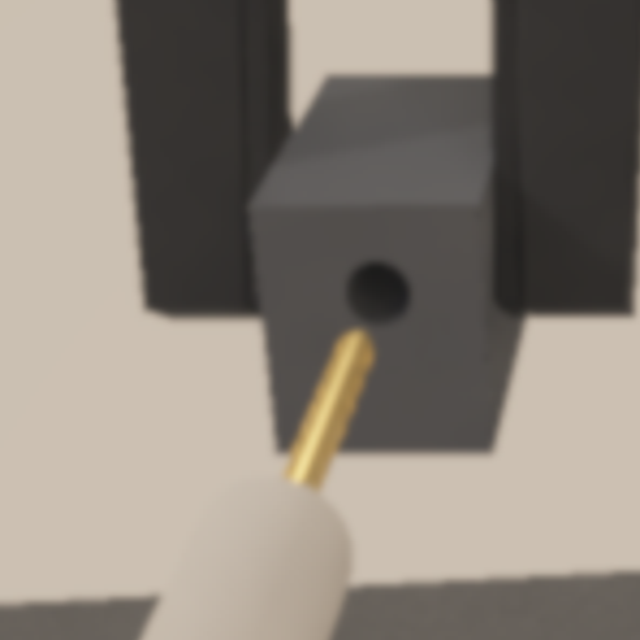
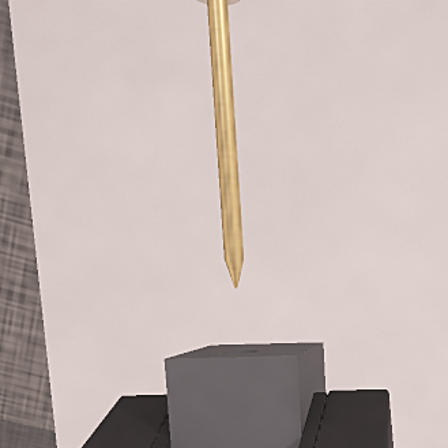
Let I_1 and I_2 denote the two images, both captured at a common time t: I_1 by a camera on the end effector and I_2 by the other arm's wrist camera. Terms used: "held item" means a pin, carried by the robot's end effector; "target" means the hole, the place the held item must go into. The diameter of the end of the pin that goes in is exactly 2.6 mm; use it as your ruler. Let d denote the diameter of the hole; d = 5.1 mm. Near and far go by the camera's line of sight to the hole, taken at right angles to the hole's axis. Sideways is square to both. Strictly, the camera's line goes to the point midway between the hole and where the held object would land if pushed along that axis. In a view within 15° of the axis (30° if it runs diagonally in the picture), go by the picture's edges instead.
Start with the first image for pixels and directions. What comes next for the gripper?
It's lined up and straight, so slide it straight in.
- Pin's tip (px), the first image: (362, 332)
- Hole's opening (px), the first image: (378, 293)
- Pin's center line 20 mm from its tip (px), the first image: (322, 432)
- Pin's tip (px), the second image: (236, 288)
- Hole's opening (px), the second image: (240, 352)
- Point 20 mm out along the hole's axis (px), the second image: (230, 204)
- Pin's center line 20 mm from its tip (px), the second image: (226, 136)
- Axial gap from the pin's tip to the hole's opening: 8.8 mm
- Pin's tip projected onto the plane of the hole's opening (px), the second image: (240, 352)
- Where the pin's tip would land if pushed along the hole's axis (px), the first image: (378, 293)
